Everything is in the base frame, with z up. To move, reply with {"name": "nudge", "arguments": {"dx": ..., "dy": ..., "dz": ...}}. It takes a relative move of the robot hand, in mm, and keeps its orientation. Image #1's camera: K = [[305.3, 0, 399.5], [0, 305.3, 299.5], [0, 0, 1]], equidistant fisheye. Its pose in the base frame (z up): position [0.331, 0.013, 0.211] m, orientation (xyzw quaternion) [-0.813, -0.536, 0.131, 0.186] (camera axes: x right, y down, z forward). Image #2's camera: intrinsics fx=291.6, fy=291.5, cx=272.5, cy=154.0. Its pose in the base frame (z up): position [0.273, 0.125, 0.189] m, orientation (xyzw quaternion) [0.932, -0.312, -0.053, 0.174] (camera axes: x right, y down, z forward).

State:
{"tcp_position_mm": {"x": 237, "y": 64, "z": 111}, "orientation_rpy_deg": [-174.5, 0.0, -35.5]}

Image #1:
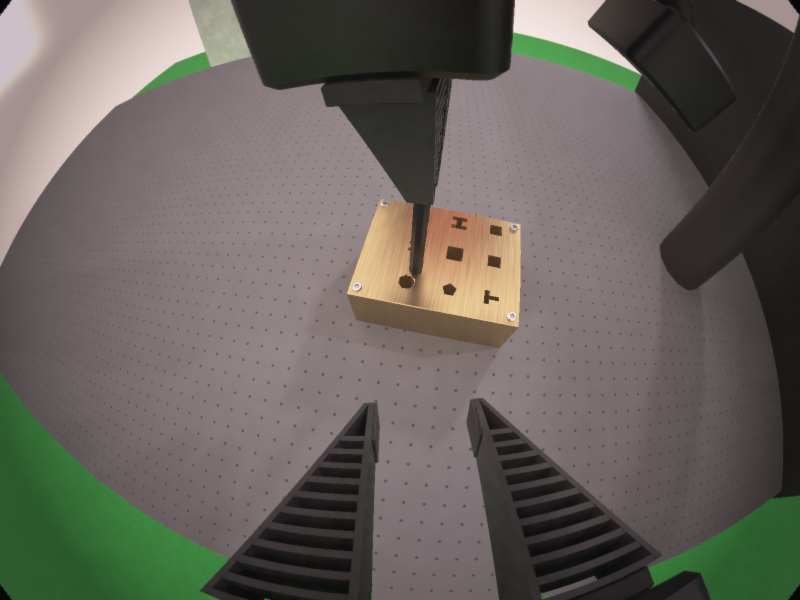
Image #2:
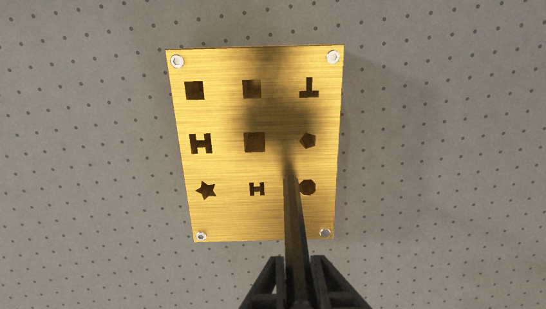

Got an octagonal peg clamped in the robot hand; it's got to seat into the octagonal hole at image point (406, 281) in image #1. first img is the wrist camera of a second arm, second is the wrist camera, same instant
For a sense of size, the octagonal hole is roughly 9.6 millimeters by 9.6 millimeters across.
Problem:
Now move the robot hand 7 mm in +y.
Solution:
{"name": "nudge", "arguments": {"dx": 0, "dy": 7, "dz": 0}}
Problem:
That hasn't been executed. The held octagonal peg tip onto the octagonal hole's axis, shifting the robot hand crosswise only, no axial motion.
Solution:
{"name": "nudge", "arguments": {"dx": 5, "dy": -9, "dz": 0}}
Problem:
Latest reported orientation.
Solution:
[-174.5, 0.0, -35.5]
